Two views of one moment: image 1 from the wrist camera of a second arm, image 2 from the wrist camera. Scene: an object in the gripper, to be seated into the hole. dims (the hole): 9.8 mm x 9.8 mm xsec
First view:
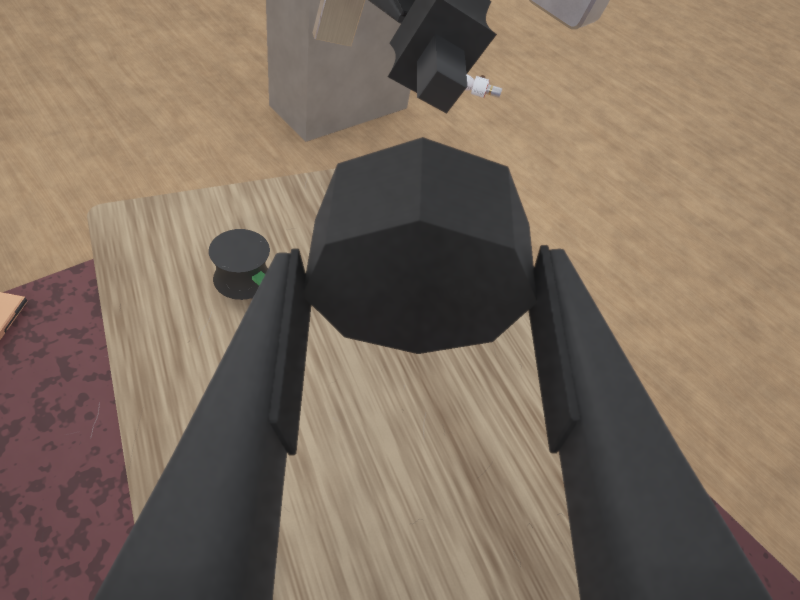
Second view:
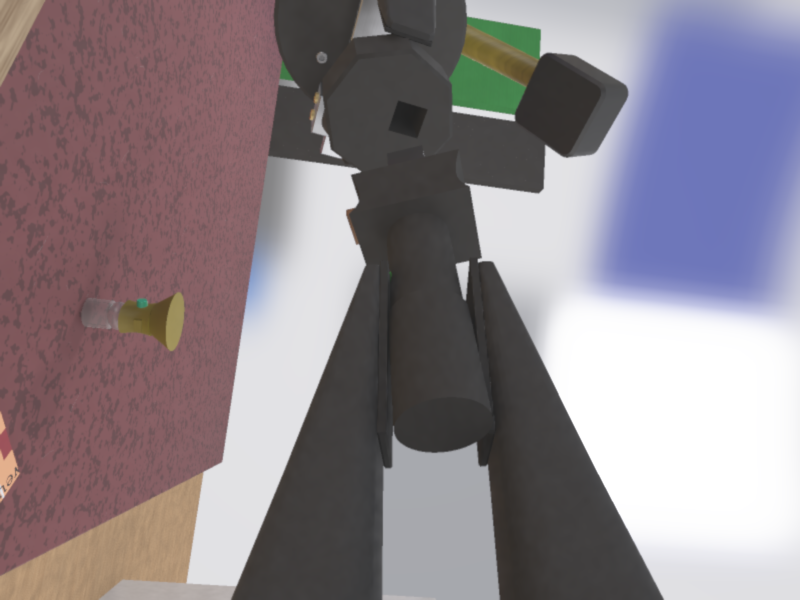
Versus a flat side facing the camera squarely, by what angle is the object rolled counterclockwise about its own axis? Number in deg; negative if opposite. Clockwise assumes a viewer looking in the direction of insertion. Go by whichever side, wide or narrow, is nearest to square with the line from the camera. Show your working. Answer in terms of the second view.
Across its tip, its midline runs from (391, 168) to (424, 160)
Square to the camera, that would run from (391, 166) to (424, 162)
So it's rolled about 5° counterclockwise
Answer: +5

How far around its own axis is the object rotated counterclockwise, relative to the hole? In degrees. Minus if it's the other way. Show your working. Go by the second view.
Across its tip, its midline runs from (391, 168) to (424, 160)
Matched to the hole, that would run from (392, 159) to (423, 169)
So it's rolled about 32° counterclockwise
Answer: +32

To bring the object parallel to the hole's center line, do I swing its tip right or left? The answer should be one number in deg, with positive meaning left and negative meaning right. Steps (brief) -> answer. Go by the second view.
Tip at (408, 164)
50 mm back along its center line: (424, 288)
If it were straight, that would be at (442, 284)
The difference has a component of 17.9 px left
At about 5.51 px/mm, that's 17.9 / 5.51 = 3.2 mm
Its tail end leans asin(3.2 / 50) = 4° that way, so its tip points right
Answer: +4

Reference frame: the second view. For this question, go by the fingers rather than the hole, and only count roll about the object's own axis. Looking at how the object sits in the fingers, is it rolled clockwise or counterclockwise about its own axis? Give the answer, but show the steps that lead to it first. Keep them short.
Across its tip, its midline runs from (391, 168) to (424, 160)
Square in the fingers, that would run from (391, 165) to (424, 163)
So it's rolled about 11° counterclockwise
Answer: Counterclockwise

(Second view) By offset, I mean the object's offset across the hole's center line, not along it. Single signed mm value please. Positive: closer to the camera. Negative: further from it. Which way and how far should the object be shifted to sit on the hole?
-5.6

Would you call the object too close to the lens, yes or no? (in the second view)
Yes
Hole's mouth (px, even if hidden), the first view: (428, 199)
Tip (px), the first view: (442, 93)
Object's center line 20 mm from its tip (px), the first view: (440, 48)
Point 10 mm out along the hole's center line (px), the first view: (429, 162)
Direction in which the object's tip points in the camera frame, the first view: [-0.02, 0.80, -0.60]
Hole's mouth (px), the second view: (407, 119)
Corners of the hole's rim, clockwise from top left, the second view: (398, 100), (427, 109), (417, 138), (388, 130)
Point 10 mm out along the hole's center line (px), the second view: (412, 132)
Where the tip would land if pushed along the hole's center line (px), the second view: (391, 106)
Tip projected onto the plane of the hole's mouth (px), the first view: (440, 220)

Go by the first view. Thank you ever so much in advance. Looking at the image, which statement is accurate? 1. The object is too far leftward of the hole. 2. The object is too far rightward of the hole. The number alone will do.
2

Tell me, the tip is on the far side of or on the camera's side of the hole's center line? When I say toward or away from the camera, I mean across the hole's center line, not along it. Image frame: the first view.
Far side

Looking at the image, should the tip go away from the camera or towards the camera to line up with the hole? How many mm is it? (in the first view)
6.2 mm towards
